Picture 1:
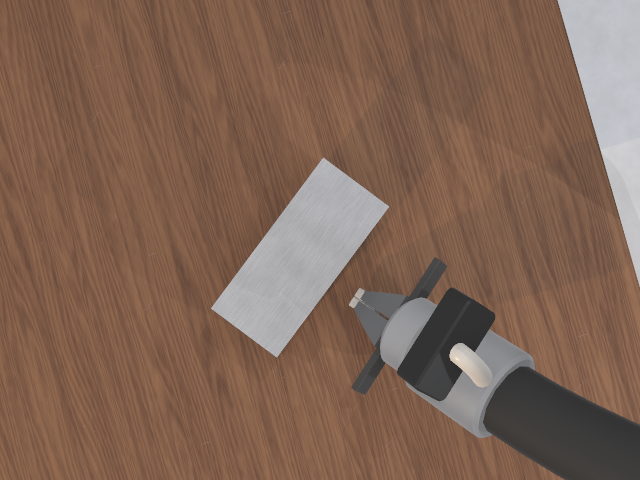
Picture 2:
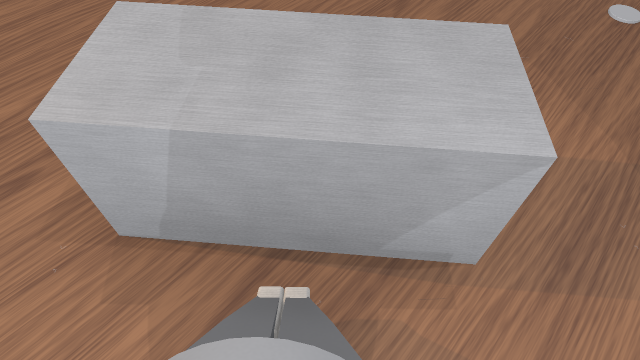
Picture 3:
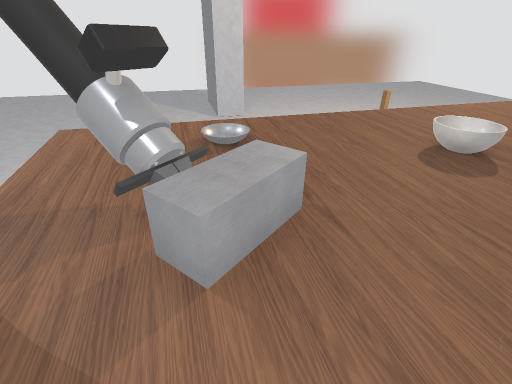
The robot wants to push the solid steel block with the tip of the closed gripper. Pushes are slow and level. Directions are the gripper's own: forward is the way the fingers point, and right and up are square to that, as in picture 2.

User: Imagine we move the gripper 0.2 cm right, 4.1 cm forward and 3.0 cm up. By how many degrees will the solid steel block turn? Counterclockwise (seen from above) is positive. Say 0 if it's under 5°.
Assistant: 0

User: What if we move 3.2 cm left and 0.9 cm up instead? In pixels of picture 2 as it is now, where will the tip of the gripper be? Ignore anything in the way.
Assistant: (185, 275)
